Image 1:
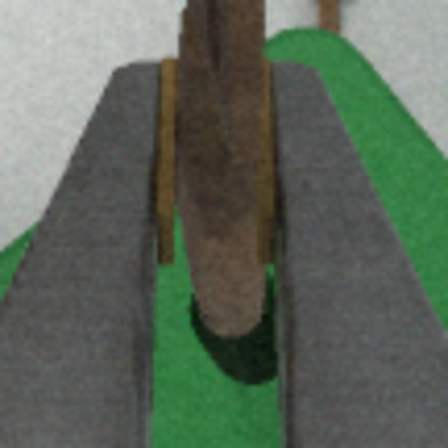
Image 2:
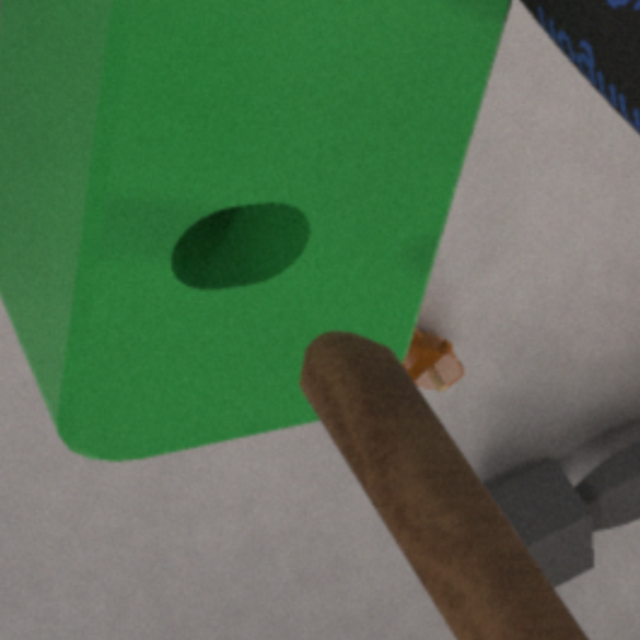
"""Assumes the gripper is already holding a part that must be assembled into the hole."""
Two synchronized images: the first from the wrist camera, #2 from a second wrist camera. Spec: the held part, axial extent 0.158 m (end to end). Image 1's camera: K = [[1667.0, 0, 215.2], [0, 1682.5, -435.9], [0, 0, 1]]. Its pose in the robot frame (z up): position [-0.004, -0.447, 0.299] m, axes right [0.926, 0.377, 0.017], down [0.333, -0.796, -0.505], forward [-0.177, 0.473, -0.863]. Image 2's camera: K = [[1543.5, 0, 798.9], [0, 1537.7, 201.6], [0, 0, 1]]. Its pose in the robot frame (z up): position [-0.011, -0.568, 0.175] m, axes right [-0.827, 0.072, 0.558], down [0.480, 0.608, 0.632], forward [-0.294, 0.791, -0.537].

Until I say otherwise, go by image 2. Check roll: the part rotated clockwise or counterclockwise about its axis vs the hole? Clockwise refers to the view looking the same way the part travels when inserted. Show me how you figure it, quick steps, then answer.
Across its leading end, its midline runs from x=322, y=364 to x=345, y=331
Matched to the hole, that would run from x=329, y=364 to x=337, y=332
So it's rolled about 22° clockwise
=> Clockwise
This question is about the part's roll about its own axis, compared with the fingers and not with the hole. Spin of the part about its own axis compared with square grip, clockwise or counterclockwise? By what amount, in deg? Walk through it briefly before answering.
Across its leading end, its midline runs from x=322, y=364 to x=345, y=331
Square in the fingers, that would run from x=317, y=363 to x=349, y=332
So it's rolled about 16° counterclockwise
=> Counterclockwise, 16°
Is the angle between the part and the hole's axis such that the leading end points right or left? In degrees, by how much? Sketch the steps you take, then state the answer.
Leading end at x=333, y=348
30 mm back along its center line: x=454, y=533
If it were straight, that would be at x=444, y=538
The difference has a component of 11.1 px right
At about 9.72 px/mm, that's 11.1 / 9.72 = 1.1 mm
Its back end leans asin(1.1 / 30) = 2° that way, so its leading end points left
=> Left, 2°
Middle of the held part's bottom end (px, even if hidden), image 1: x=227, y=291
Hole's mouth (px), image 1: x=245, y=320
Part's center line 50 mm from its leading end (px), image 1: x=222, y=219
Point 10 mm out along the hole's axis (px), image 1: x=247, y=311
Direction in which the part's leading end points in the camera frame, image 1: [0.02, 0.52, 0.85]
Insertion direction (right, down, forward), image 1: [-0.02, 0.51, 0.86]
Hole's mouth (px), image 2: x=242, y=246
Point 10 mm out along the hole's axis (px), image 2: x=272, y=300
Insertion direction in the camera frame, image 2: [-0.56, -0.63, 0.54]
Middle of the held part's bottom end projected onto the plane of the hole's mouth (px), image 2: x=267, y=233
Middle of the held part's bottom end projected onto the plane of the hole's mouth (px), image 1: x=223, y=310
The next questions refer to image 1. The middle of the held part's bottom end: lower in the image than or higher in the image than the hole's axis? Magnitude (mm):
Higher, 1.3 mm
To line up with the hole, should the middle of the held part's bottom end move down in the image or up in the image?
Down
